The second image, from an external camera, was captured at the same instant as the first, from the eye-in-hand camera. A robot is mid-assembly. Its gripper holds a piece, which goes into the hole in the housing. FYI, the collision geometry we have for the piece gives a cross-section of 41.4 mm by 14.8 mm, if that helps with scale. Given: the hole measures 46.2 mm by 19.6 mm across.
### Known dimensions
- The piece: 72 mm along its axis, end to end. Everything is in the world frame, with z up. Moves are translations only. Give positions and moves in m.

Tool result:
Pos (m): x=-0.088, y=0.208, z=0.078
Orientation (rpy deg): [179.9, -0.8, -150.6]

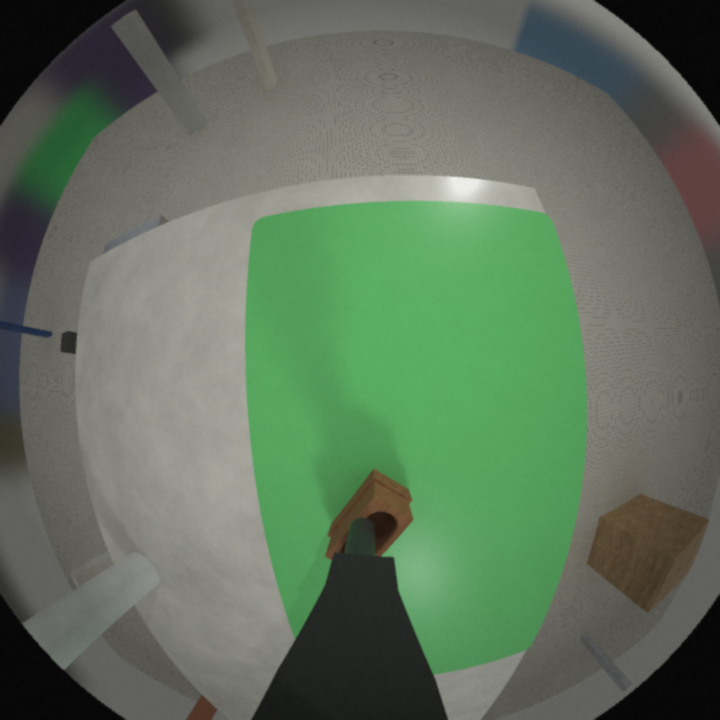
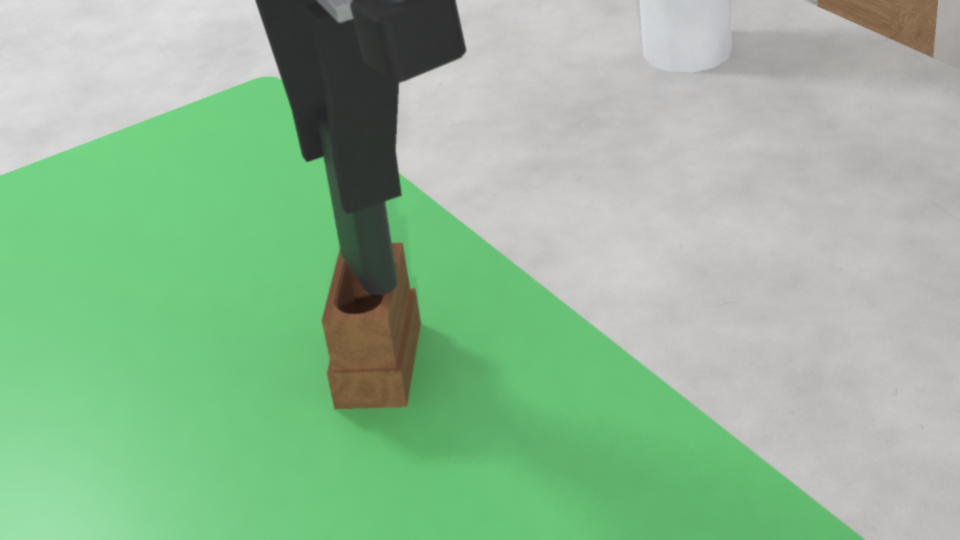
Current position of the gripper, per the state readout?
x=-0.088, y=0.208, z=0.078

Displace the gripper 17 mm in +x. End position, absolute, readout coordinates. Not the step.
x=-0.071, y=0.208, z=0.078

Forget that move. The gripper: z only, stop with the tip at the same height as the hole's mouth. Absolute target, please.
x=-0.088, y=0.208, z=0.074
